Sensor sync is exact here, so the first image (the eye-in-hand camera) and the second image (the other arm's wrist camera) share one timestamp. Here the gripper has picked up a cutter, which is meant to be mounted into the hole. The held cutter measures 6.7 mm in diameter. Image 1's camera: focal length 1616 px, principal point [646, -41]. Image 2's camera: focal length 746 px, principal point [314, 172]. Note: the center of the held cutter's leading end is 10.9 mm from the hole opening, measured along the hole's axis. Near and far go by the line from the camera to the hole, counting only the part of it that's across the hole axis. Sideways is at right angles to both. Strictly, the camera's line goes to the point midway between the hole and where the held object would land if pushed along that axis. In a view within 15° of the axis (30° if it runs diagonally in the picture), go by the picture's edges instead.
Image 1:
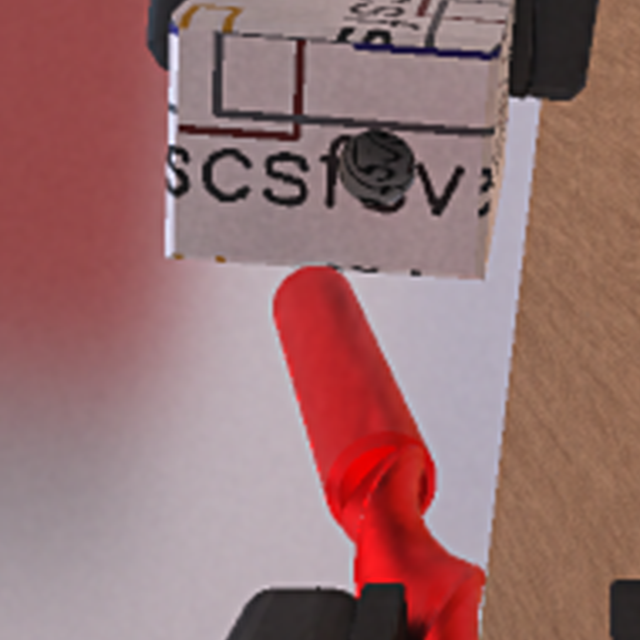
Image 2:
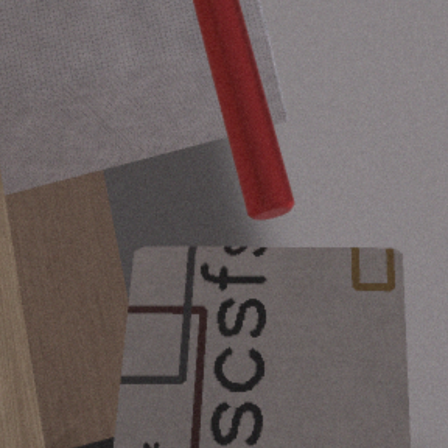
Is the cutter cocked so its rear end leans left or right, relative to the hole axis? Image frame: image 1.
Right
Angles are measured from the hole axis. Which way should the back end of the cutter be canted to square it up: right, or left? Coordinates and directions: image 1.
It should be canted left.
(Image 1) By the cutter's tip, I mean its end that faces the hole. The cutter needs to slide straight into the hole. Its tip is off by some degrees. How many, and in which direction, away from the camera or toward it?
13 degrees, away from the camera.
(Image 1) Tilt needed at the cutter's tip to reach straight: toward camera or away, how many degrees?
Toward, 13°
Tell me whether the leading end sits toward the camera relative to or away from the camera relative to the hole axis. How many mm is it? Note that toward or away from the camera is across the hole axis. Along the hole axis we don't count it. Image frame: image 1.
8.8 mm away
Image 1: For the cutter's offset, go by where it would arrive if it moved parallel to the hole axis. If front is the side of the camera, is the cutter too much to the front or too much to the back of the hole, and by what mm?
Too much to the back, 8.8 mm.
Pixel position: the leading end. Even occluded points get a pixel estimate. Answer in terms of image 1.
[313, 303]
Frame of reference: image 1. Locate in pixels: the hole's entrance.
[377, 167]
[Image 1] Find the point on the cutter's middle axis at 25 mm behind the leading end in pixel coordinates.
[353, 411]
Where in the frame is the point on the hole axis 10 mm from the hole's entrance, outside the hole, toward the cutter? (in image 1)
[360, 208]
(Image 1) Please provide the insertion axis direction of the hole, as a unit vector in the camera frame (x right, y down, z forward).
[-0.02, -0.21, 0.98]
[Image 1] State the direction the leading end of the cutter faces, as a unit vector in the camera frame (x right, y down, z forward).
[-0.31, -0.09, 0.95]
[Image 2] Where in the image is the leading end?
[272, 214]
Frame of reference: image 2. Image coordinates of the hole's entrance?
[239, 274]
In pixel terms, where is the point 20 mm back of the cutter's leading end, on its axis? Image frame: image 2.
[237, 83]
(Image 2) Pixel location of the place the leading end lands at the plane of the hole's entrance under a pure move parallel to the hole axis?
[270, 291]
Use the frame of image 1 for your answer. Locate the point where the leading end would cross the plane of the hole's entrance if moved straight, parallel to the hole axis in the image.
[334, 252]
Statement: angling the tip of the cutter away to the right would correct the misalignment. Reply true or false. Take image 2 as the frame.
false
